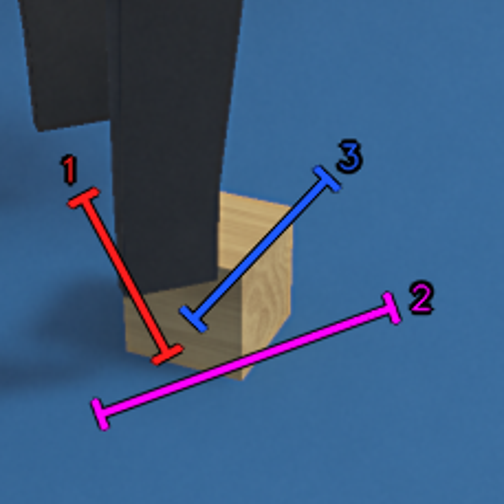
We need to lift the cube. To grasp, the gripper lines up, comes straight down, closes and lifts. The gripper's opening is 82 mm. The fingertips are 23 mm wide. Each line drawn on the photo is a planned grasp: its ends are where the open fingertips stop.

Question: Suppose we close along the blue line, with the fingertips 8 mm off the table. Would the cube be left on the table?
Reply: Yes
